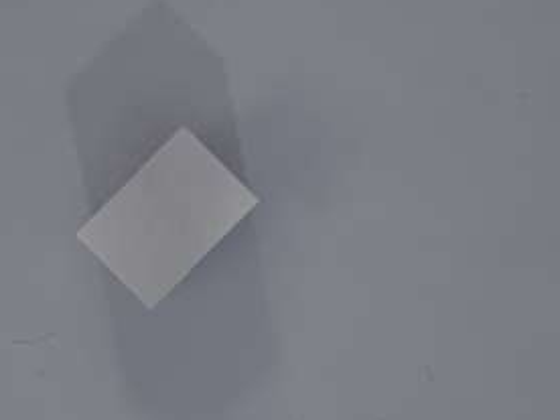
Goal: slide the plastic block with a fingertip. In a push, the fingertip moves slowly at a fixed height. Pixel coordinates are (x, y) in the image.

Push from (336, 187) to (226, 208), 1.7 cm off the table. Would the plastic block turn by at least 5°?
No
